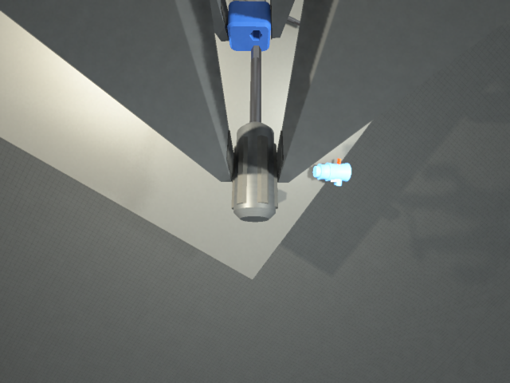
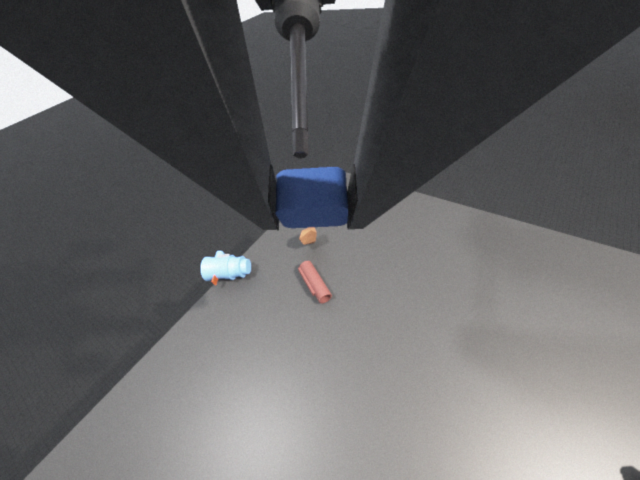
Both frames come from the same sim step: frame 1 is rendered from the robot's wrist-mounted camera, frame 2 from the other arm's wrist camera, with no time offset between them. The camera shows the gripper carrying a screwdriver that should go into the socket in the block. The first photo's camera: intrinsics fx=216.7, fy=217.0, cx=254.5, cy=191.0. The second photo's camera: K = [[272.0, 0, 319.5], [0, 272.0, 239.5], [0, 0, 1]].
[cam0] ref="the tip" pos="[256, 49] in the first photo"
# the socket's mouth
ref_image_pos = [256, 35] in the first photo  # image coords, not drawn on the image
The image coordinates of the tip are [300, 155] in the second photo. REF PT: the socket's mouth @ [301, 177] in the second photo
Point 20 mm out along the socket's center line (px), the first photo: [255, 64]
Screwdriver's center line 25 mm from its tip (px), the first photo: [255, 82]
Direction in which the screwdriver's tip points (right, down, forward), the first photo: [0.01, -0.95, 0.32]
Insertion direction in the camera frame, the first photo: [0.01, -0.98, 0.18]
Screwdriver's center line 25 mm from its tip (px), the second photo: [299, 97]
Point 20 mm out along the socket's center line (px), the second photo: [301, 132]
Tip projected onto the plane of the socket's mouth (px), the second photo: [300, 177]
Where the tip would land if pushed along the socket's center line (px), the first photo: [256, 35]
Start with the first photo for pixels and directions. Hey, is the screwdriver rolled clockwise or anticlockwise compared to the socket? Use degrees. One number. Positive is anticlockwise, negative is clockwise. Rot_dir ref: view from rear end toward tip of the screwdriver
0.0
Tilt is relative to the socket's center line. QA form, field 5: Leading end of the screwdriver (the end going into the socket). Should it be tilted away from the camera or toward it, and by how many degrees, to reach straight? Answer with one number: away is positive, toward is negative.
-8.3°
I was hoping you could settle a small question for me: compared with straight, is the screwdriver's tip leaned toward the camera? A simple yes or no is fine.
No
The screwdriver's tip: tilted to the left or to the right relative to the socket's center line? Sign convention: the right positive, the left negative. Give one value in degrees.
0.0
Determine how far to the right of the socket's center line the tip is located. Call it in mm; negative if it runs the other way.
0
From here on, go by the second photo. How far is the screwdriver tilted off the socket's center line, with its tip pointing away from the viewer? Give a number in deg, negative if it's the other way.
8.2
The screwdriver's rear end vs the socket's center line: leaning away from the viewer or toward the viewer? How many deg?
8.2 degrees toward
